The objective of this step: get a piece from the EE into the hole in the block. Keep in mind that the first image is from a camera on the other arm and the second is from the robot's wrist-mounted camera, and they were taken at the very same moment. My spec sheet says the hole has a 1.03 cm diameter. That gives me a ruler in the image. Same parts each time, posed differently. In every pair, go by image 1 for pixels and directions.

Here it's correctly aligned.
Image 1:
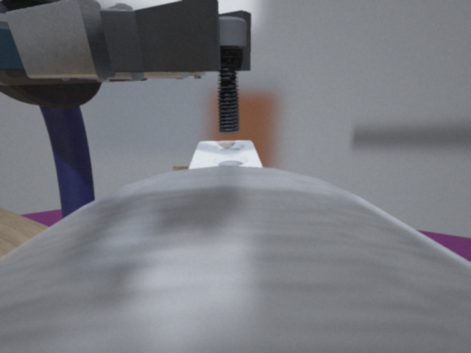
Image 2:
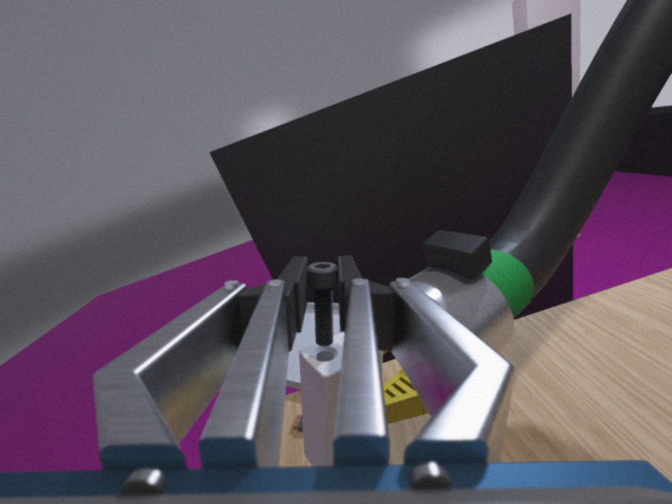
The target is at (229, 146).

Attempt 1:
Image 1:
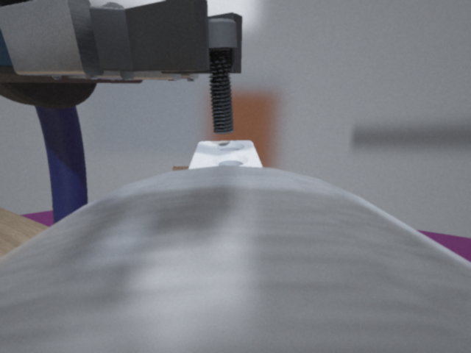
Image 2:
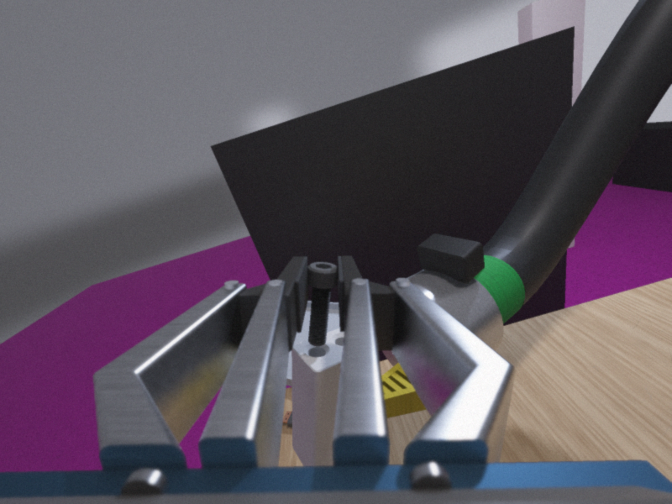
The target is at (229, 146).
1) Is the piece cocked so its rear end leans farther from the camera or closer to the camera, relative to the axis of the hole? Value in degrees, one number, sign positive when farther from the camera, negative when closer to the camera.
-3

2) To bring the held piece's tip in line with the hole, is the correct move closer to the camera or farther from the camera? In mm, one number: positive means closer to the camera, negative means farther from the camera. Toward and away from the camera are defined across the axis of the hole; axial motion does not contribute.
1.6

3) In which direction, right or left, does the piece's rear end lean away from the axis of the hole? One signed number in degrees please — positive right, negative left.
-2
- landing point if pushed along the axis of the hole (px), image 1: (224, 145)

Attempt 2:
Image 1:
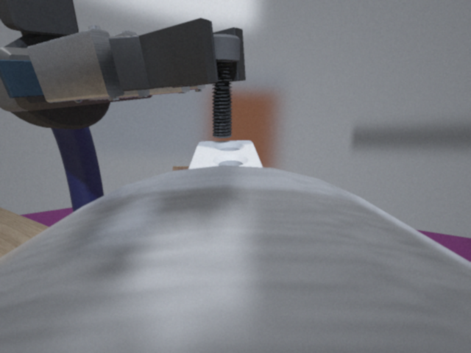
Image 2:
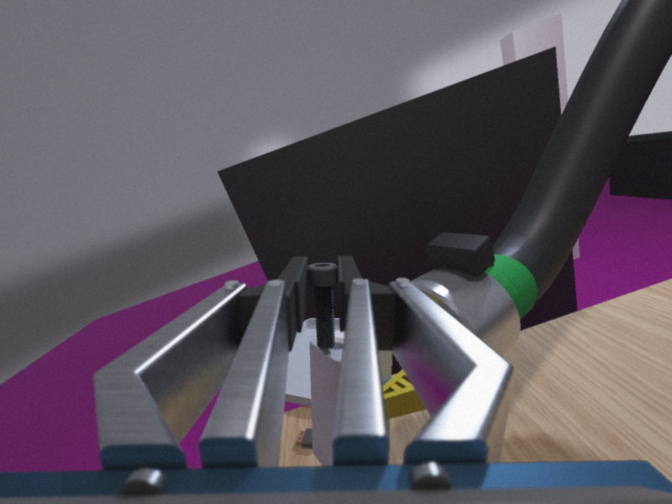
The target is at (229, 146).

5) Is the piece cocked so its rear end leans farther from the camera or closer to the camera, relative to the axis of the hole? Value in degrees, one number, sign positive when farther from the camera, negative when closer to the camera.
0

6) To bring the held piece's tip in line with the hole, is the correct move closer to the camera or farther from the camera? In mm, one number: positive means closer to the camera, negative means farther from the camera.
8.3

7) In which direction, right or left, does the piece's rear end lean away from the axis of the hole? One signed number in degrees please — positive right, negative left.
2
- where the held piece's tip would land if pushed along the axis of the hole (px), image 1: (222, 141)

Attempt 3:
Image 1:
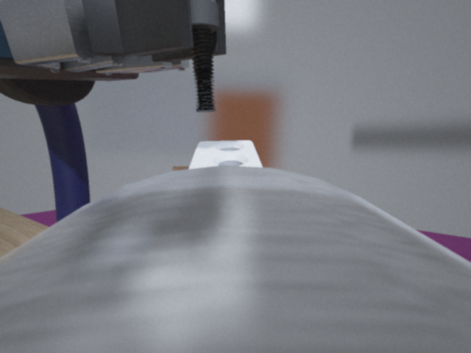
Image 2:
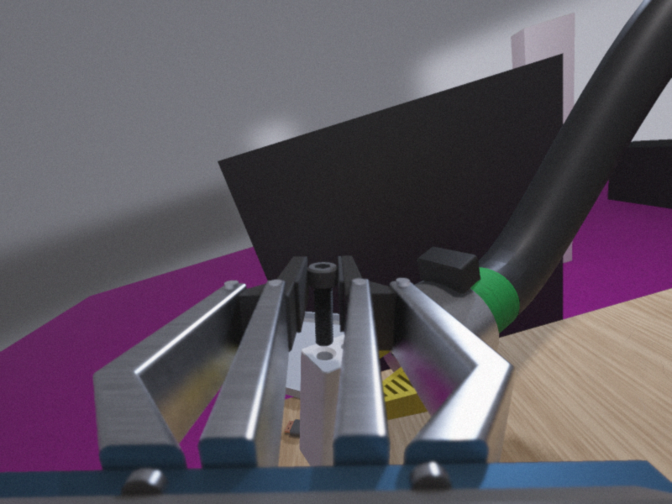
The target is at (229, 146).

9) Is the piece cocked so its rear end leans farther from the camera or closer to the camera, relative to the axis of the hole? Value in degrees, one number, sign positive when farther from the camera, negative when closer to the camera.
4

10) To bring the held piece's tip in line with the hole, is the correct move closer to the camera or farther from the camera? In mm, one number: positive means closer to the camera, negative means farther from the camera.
8.3

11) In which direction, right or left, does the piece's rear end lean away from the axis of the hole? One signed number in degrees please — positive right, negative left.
0
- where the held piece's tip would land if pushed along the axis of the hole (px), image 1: (208, 142)

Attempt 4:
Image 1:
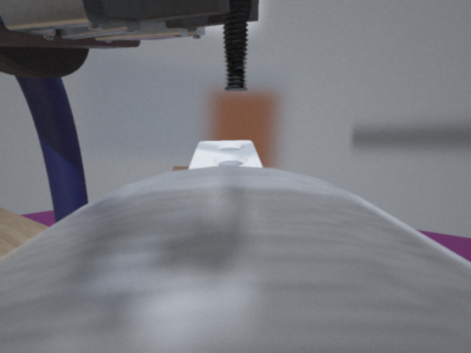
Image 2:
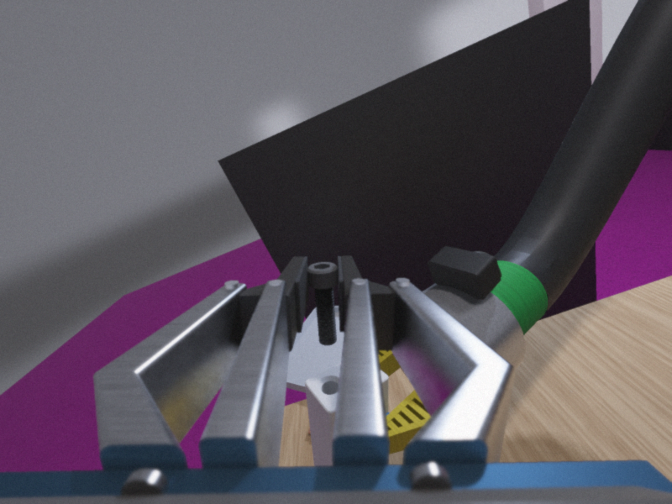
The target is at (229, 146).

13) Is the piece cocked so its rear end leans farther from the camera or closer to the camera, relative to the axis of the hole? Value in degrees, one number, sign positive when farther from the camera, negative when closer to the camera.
0

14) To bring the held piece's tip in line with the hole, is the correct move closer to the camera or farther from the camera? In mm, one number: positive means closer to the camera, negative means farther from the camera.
-2.6

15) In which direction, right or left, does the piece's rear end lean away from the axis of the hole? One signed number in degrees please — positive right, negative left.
0
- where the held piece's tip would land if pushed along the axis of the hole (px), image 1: (236, 148)
